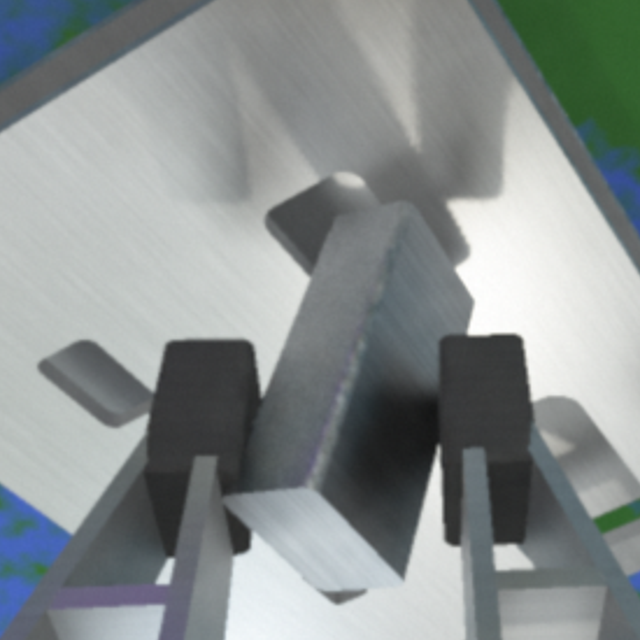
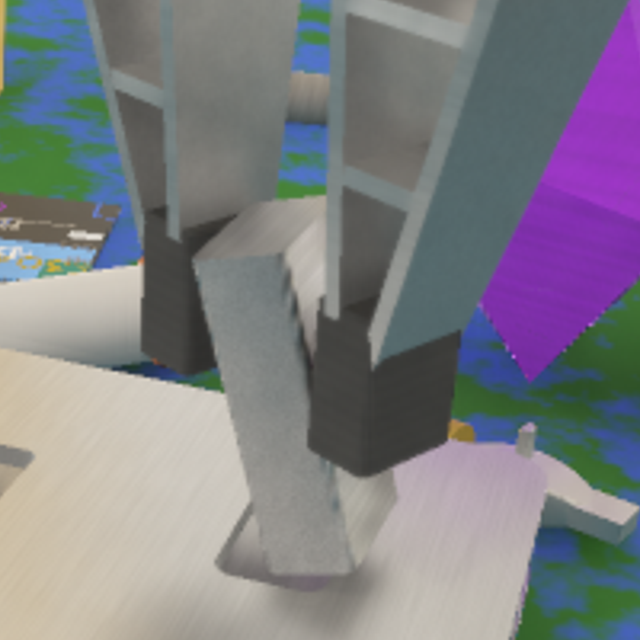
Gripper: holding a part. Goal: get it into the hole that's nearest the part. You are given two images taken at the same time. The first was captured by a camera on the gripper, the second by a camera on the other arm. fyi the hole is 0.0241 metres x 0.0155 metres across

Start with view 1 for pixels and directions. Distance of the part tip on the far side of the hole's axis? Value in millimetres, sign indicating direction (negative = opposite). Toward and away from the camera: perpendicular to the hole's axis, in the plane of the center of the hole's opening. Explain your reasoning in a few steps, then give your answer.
View 1: tip at (406, 263), hole at (353, 252)
View 2: tip at (334, 532), hole at (288, 538)
Let g be the gap along the axis, d the offset away from view 1's camera, and s the offset to the right in view 1
s ≈ 7.3 mm
In view 1 it looks 1.1 mm out along the axis: 0.6 g + 0.8 d - 0.03 s = 1.1
In view 2 it looks 1.4 mm out along the axis: 0.85 g - 0.37 d - 0.38 s = 1.4
Solving: g = 4.2 mm, d = -1.5 mm
Final answer: -1.5
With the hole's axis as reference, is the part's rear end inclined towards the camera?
no
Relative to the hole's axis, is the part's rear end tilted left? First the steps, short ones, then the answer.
Tip at (406, 263)
30 mm back along its center line: (348, 443)
If it were straight, that would be at (409, 419)
The difference has a component of 61.4 px left
At about 8.56 px/mm, that's 61.4 / 8.56 = 7.2 mm
Its rear end leans asin(7.2 / 30) = 14° that way, so its tip points right
Final answer: yes
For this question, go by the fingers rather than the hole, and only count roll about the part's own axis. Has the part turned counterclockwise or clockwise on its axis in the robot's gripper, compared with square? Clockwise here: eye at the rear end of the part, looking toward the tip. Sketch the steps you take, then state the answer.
Across its tip, its midline runs from (368, 270) to (446, 255)
Square in the fingers, that would run from (361, 255) to (451, 270)
So it's rolled about 28° counterclockwise
Final answer: counterclockwise
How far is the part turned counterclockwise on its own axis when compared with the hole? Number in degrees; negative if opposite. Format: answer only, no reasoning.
-5
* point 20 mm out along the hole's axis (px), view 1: (349, 346)
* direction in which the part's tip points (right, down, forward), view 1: [0.17, -0.75, 0.64]
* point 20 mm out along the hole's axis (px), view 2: (301, 410)
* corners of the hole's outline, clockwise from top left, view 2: (258, 486), (361, 508), (321, 596), (208, 570)
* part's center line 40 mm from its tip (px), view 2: (272, 253)
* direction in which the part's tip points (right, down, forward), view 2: [0.21, 0.89, 0.41]
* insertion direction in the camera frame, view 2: [-0.08, 0.87, 0.48]
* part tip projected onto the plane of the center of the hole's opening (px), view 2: (331, 559)
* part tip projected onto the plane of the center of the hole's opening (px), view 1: (406, 244)
